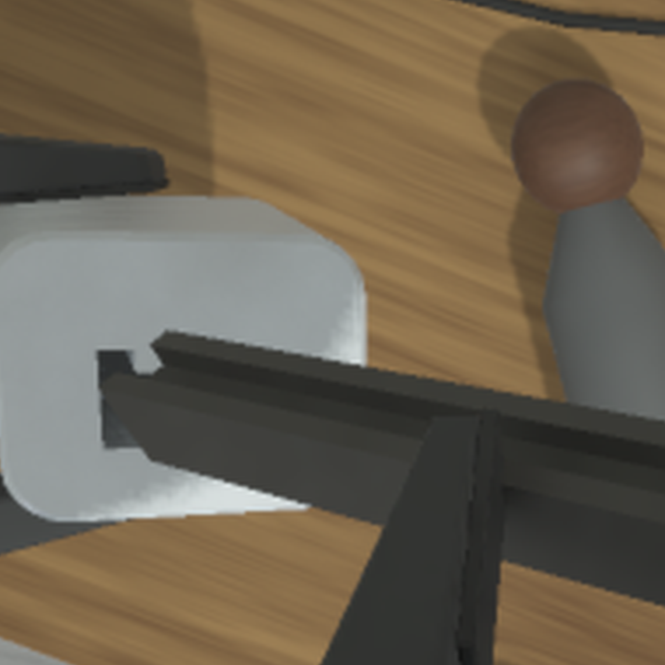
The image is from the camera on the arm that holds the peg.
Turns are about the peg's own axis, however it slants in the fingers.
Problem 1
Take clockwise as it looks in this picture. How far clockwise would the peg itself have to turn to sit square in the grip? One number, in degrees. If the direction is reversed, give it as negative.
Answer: 29

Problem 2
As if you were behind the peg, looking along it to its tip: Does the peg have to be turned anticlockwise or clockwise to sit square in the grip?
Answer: clockwise

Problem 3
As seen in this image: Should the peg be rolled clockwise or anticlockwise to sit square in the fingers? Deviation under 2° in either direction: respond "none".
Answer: clockwise
